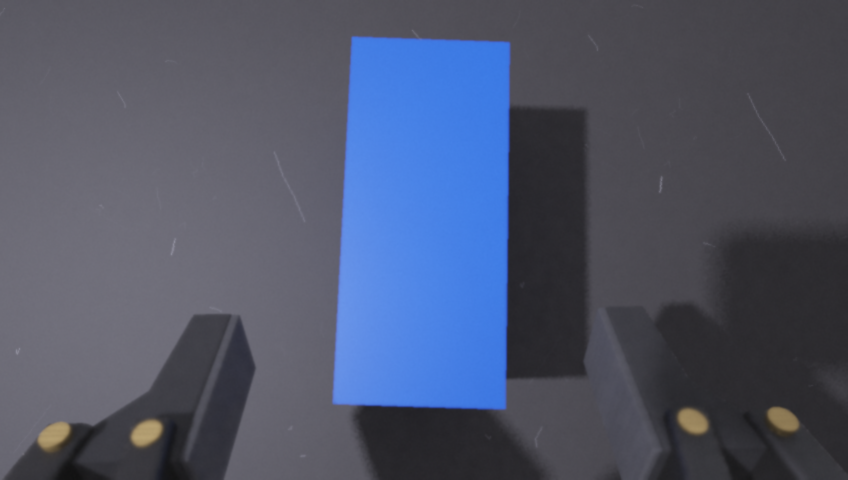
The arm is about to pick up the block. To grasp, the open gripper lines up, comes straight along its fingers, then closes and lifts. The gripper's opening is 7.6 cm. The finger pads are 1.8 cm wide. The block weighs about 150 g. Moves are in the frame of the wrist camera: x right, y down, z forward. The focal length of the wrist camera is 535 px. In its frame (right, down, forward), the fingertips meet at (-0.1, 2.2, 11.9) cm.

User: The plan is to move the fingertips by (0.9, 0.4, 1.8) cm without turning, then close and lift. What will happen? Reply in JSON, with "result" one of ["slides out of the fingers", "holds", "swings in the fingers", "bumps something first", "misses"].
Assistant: {"result": "holds"}

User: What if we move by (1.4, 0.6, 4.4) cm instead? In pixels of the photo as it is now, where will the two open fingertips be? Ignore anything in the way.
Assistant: (342, 332) and (592, 327)

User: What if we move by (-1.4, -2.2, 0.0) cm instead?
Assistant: (186, 240) and (527, 234)
